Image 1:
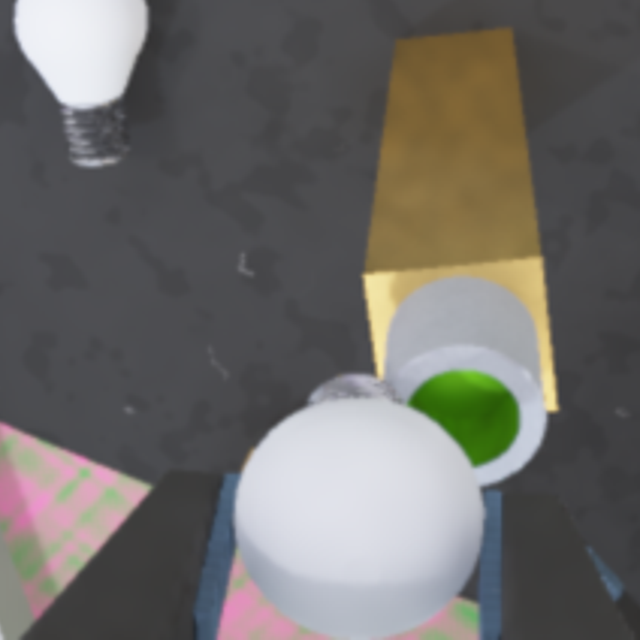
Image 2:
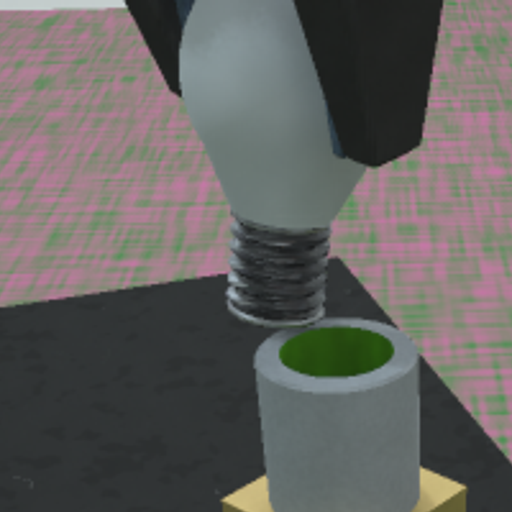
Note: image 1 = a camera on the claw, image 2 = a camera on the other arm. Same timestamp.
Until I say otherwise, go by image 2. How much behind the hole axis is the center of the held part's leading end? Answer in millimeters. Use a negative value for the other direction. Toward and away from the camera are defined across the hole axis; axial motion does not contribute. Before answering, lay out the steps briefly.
Image 2: leading end at (274, 311), hole at (336, 351)
Image 1: leading end at (355, 420), hole at (462, 420)
Let g be the gap along the axis, d the offset away from image 2's camera, and s the offset to the right in image 2
s ≈ -6.9 mm
In image 2 it looks 5.1 mm out along the axis: 0.9 g + 0.43 d + 0.01 s = 5.1
In image 1 it looks -12.0 mm across the axis (right is positive): -0.79 d + 0.61 s = -12.0
Solving: g = 1.0 mm, d = 9.9 mm
Answer: 9.9

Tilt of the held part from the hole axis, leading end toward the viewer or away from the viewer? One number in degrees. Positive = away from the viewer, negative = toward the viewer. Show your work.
If it were straight, the held part would be seen about 66° from end-on
It's seen about 68° from end-on
Its rear end leans 68 - 66 = 2° away from the viewer, so its leading end points toward the viewer
Answer: -2

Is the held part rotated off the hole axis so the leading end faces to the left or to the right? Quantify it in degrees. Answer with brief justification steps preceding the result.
Leading end at (274, 311)
30 mm back along its center line: (295, 39)
If it were straight, that would be at (250, 38)
The difference has a component of 44.9 px to the right
At about 9.55 px/mm, that's 44.9 / 9.55 = 4.7 mm
Its rear end leans asin(4.7 / 30) = 9° that way, so its leading end points to the left
Answer: Left, 9°
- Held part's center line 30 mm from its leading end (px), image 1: (359, 534)
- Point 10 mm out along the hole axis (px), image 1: (462, 465)
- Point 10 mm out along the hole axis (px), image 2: (331, 266)
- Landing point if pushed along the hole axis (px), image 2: (275, 318)
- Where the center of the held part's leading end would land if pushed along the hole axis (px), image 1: (356, 415)
